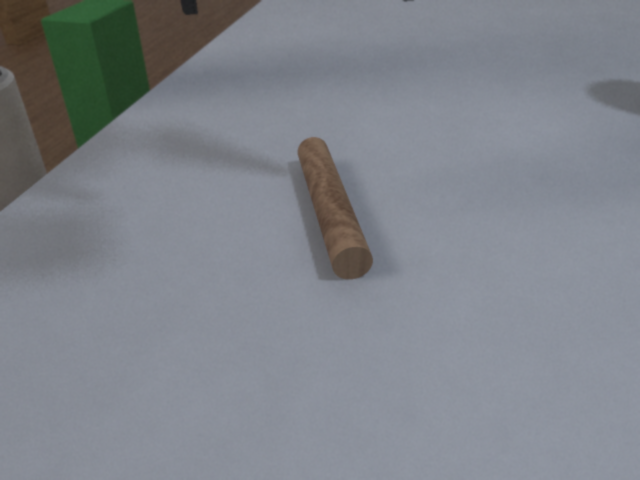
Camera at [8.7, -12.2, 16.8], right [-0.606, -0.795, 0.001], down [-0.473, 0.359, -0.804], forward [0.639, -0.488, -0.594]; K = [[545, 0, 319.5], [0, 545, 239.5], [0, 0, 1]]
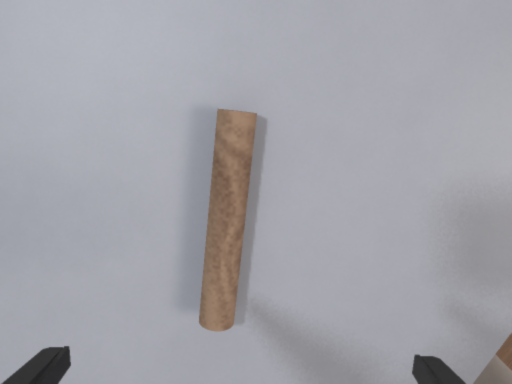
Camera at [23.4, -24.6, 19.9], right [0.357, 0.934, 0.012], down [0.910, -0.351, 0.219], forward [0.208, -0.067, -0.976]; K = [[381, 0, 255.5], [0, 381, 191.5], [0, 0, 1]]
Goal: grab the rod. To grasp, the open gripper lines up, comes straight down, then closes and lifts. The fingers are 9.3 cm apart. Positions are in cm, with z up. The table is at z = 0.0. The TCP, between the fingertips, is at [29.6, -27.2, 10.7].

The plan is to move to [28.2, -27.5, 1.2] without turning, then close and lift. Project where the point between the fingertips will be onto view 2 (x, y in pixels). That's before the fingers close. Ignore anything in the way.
[231, 216]

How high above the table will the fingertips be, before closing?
1.2 cm

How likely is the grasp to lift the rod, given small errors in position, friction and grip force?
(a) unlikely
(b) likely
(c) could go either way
c

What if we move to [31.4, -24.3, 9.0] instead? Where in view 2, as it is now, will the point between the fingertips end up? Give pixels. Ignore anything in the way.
[351, 340]

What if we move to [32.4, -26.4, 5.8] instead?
[288, 330]

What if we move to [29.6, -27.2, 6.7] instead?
[247, 289]

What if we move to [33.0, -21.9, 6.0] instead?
[400, 309]

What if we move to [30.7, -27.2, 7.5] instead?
[255, 325]

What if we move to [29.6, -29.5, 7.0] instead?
[188, 314]
